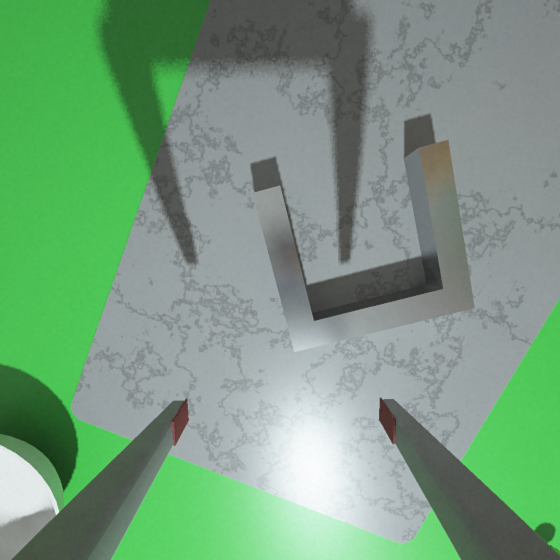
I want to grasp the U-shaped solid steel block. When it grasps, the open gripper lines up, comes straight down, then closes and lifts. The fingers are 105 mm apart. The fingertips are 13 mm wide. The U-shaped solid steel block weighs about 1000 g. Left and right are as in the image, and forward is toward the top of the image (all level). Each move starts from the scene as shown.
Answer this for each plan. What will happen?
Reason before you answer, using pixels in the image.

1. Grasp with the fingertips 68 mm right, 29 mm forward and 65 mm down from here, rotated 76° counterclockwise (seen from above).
Open fingertips: [350, 382] and [388, 257]
Their height above the table: 5 mm
Way in: clear.
The fingers overlap it by 16 mm from their tips.
Width at the pads: 27 mm
Once gripped, the pads press on it about 25° from head-on.
Weight: about 1000 g
Center of mass: [365, 270], 36 mm horizontally from the middle of where it's gripped
That's more twist than the pads can resist.
Answer: It swings in the fingers, since they grip too far from its center of mass.

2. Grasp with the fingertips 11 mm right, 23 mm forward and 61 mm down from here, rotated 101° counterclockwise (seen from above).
Open fingertips: [284, 264] and [309, 392]
Their height above the table: 9 mm
Way in: a finger hits the U-shaped solid steel block at [293, 263].
Answer: A finger hits the U-shaped solid steel block on the way in.
